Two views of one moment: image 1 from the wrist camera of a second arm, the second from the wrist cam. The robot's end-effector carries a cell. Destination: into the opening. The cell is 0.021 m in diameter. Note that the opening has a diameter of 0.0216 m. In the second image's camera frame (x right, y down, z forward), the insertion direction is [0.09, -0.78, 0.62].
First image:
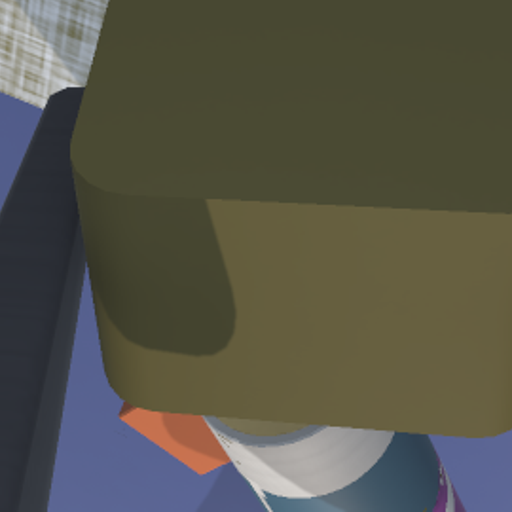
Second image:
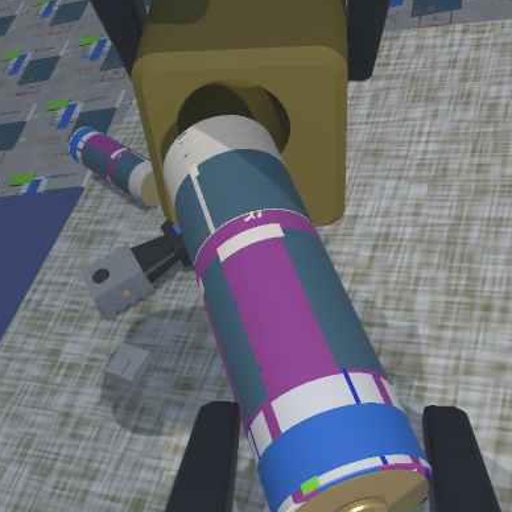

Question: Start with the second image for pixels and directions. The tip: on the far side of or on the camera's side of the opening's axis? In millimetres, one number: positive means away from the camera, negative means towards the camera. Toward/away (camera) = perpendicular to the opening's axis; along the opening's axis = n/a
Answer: 0.6
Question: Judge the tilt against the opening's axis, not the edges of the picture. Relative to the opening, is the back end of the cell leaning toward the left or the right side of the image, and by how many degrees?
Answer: Toward the right side, 19.4 degrees
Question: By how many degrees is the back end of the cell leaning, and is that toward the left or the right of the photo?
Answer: 19.4°, toward the right.
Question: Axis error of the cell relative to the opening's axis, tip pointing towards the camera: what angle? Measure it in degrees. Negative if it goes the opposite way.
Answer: -3.8
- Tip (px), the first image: (278, 353)
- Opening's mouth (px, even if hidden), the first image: (295, 299)
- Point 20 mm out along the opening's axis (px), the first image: (295, 414)
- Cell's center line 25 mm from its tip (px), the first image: (351, 479)
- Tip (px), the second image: (219, 162)
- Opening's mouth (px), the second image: (233, 128)
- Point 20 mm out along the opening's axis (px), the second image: (224, 201)
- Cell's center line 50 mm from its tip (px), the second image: (306, 382)
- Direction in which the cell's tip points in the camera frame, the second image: [-0.25, -0.74, 0.62]
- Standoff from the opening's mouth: 9.5 mm
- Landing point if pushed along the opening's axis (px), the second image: (223, 129)
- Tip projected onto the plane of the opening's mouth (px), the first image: (277, 296)
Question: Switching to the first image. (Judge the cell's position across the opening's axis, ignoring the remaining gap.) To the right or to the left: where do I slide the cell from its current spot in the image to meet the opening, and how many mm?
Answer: To the right, 1.9 mm
